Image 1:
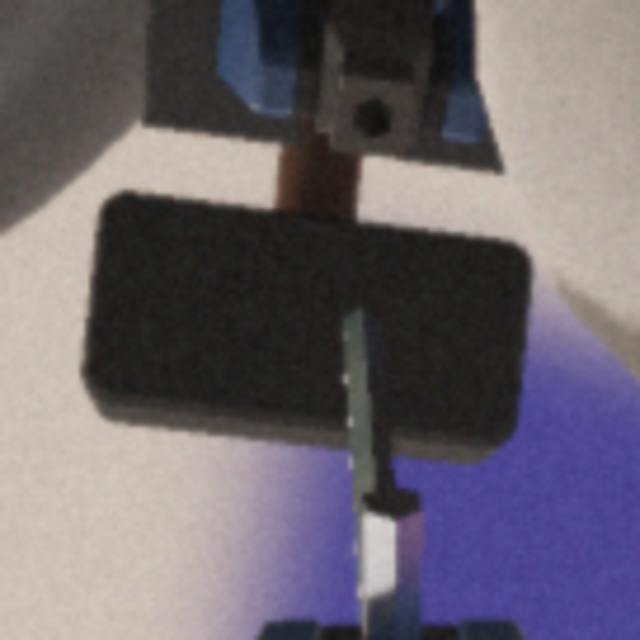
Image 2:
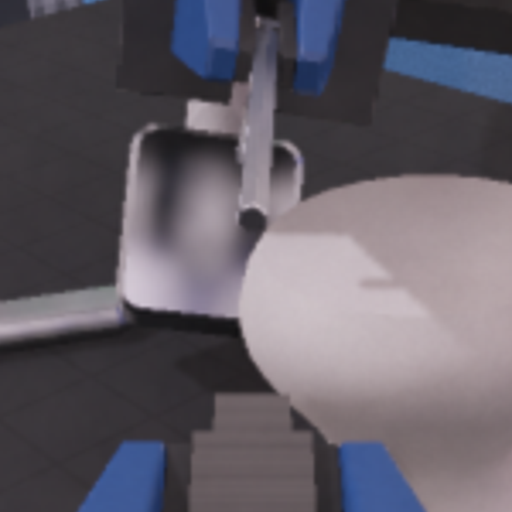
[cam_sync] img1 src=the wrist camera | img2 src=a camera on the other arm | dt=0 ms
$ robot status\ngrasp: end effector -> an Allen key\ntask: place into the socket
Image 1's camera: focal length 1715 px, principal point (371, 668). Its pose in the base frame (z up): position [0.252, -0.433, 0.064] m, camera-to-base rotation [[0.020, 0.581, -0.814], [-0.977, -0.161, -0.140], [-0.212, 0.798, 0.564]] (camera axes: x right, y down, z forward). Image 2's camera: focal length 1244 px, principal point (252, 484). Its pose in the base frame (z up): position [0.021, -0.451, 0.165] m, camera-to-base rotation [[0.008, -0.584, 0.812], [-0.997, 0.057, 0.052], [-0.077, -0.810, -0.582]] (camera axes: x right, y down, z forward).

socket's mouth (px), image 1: (373, 118)
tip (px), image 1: (362, 326)
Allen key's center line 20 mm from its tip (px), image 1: (372, 472)
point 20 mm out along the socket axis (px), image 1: (372, 232)
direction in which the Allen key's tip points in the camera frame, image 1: [-0.04, -0.64, 0.77]
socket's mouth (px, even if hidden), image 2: (252, 425)
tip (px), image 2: (252, 218)
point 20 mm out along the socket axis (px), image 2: (252, 292)
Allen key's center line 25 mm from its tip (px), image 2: (260, 112)
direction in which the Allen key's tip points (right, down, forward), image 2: [-0.04, 0.64, -0.77]
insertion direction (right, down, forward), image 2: [0.00, 0.67, -0.74]
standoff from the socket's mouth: 25 mm
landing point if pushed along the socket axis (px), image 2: (252, 374)
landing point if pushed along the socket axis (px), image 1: (364, 177)

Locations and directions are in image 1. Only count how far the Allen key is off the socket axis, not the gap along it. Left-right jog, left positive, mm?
-1 mm

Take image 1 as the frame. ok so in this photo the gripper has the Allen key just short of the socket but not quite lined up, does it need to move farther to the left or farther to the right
farther to the right

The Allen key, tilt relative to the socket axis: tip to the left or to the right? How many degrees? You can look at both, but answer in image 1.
2 degrees left

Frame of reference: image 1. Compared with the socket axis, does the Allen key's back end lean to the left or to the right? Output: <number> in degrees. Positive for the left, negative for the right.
-2

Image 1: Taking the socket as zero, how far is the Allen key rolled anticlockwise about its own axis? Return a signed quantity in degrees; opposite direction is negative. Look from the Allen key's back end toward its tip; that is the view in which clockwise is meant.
9

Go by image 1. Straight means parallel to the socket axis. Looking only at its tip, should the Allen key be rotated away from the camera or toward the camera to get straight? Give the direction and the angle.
Toward the camera, 2°

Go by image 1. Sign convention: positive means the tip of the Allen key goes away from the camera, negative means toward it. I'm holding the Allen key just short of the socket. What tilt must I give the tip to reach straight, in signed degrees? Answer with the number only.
-2

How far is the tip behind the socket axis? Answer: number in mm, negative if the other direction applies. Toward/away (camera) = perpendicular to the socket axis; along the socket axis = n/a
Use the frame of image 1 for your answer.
5

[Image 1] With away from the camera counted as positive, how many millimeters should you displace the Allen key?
-5 mm
